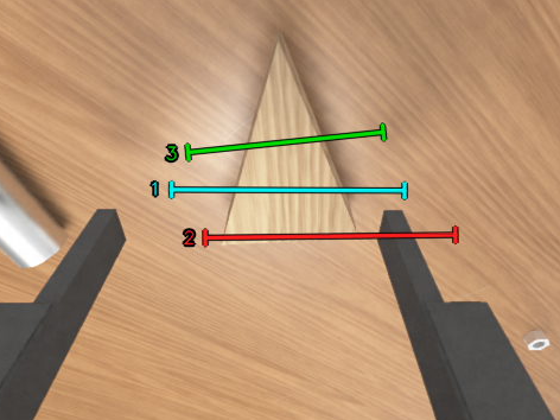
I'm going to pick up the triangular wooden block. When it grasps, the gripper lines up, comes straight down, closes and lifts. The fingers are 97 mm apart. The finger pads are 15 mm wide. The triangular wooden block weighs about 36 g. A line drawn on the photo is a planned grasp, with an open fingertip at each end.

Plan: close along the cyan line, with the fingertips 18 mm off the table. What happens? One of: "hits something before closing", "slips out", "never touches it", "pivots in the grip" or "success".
success
